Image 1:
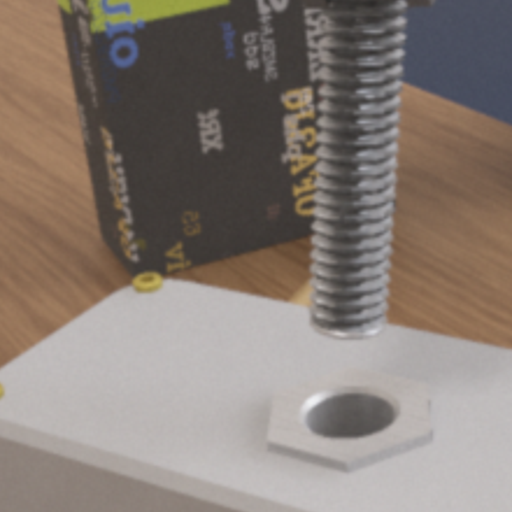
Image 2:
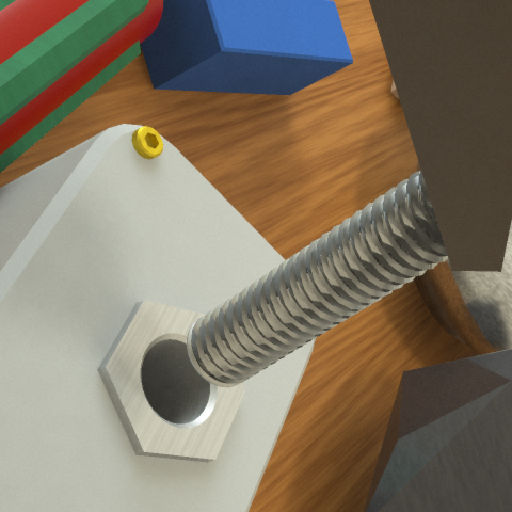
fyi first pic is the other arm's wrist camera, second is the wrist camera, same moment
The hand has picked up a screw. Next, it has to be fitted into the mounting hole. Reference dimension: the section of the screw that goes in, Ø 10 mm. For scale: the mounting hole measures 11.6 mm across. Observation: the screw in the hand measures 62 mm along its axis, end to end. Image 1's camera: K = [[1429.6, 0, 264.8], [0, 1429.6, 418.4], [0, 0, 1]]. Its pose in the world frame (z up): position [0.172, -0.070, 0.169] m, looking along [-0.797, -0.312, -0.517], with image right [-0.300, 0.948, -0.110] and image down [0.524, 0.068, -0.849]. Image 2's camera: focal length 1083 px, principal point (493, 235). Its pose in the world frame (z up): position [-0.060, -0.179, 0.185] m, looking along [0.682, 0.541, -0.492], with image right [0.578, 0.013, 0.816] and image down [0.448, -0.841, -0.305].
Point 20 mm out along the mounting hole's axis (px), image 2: (288, 341)
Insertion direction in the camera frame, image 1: [0.11, 0.85, 0.52]
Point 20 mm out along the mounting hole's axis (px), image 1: (336, 270)
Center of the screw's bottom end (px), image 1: (347, 325)
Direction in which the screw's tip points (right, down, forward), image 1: [-0.03, 0.89, 0.45]
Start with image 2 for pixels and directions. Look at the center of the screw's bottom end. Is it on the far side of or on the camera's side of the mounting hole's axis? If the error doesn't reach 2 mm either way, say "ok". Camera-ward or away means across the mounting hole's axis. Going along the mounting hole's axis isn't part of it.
Camera's side
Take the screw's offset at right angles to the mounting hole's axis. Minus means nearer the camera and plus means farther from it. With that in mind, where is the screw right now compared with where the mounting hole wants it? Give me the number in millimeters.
-2.7 mm
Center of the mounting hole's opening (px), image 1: (349, 411)
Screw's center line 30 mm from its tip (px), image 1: (360, 87)
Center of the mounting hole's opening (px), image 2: (180, 380)
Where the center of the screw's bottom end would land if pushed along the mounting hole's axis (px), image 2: (161, 373)
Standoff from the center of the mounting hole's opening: 10.7 mm
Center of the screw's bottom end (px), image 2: (217, 352)
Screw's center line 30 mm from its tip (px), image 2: (379, 249)
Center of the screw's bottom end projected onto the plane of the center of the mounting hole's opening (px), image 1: (353, 398)
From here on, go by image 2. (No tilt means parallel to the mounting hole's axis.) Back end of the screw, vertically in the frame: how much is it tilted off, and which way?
9°, up
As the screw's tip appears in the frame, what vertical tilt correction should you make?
Tip tilted up
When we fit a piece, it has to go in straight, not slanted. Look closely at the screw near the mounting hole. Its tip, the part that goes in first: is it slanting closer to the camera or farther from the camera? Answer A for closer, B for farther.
B
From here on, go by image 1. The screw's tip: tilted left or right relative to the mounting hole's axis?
Left
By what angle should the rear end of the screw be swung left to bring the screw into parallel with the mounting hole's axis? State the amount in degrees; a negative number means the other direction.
8
